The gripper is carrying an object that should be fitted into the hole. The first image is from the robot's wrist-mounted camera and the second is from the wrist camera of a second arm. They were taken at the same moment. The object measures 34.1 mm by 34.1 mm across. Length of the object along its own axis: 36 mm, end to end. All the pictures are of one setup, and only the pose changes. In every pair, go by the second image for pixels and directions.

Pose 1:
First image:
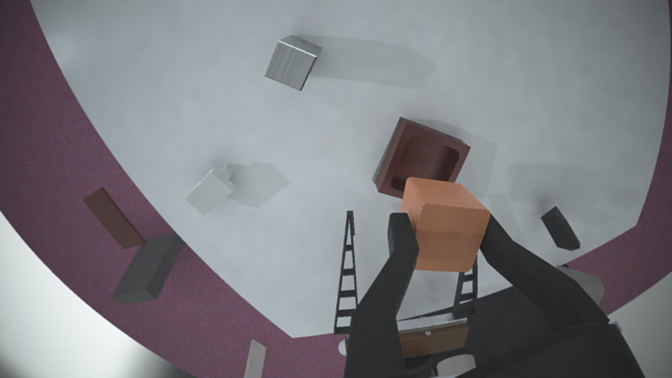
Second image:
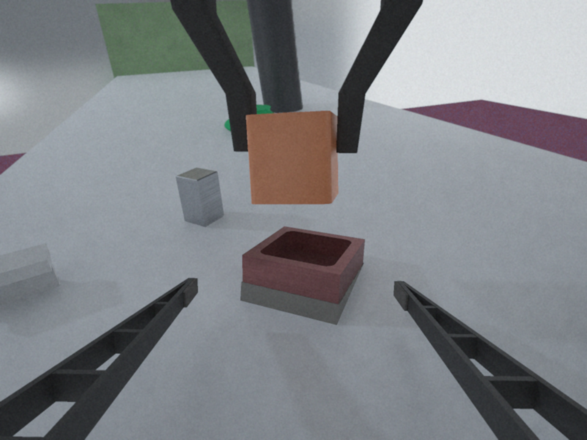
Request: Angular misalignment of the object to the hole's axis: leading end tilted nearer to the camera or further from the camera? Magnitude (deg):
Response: 6° nearer
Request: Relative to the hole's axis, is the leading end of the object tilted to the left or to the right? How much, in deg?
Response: 4° right
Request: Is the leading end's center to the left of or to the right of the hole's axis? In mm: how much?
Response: 6 mm left
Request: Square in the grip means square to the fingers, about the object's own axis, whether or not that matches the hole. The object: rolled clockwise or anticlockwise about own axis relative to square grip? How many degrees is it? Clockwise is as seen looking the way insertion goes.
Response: 6° clockwise
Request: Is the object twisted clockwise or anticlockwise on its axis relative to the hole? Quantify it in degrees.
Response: 11° anticlockwise
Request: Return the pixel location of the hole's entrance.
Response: (307, 246)

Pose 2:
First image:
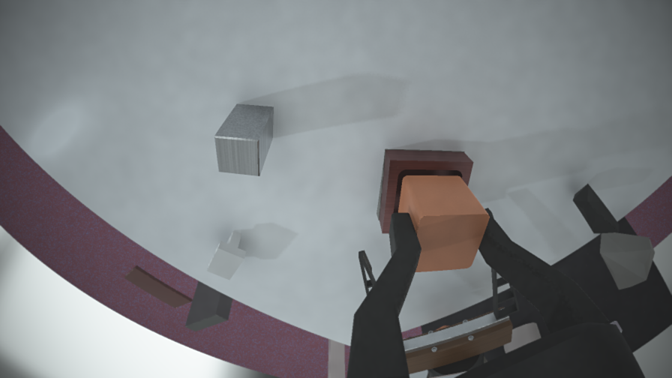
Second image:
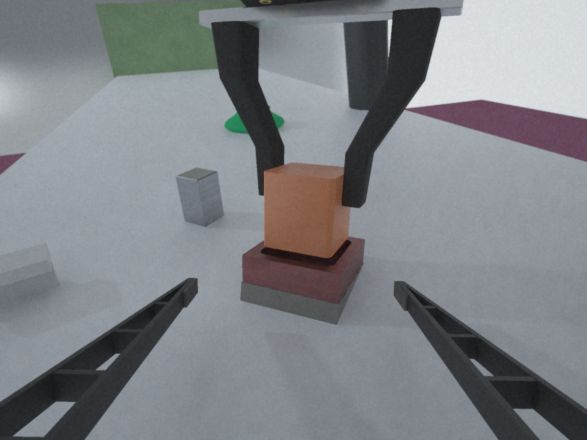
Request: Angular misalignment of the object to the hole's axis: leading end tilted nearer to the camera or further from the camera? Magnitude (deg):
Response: 0°
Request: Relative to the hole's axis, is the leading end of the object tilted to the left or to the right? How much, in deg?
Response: 0°
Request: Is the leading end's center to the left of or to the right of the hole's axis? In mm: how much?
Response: 0 mm
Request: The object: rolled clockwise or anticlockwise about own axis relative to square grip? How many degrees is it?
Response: 0°
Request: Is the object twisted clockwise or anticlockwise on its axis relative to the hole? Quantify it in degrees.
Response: 0°
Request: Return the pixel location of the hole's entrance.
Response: (307, 246)

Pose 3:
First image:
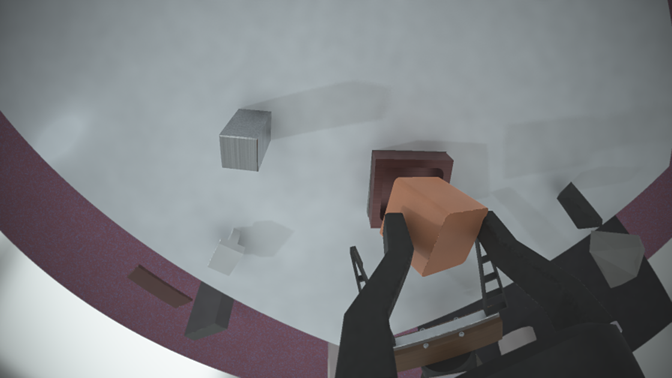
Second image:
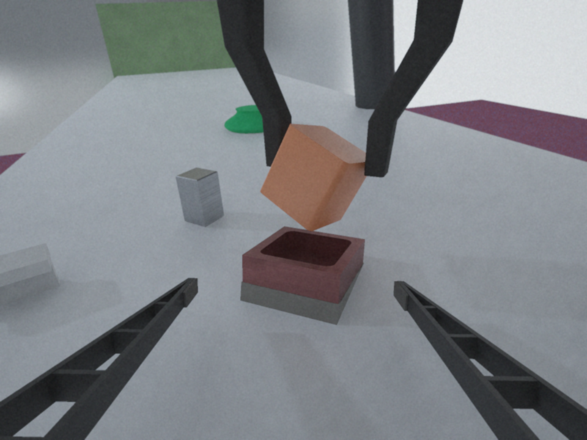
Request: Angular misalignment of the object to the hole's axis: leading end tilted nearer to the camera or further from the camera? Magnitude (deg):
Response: 11° further
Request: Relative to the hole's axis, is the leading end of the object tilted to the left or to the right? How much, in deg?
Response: 23° left
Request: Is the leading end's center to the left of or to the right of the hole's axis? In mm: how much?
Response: 4 mm left
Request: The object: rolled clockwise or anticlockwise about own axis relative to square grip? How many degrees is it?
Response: 12° clockwise
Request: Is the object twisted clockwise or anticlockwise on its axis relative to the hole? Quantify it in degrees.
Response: 11° clockwise
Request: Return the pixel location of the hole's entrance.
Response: (307, 246)

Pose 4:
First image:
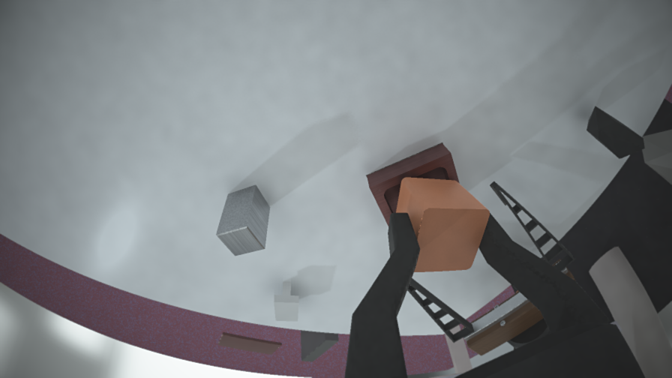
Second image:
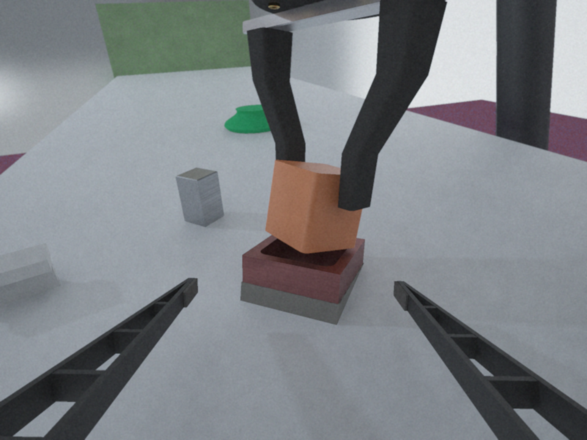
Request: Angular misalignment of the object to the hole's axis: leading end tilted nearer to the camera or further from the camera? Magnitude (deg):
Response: 3° nearer
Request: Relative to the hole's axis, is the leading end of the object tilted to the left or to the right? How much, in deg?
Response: 7° left
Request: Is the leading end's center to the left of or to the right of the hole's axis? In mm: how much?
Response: 1 mm right
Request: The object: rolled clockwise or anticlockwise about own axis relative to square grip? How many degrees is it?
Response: 4° clockwise
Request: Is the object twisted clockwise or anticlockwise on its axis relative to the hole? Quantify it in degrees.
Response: 31° clockwise
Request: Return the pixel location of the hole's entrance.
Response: (307, 246)
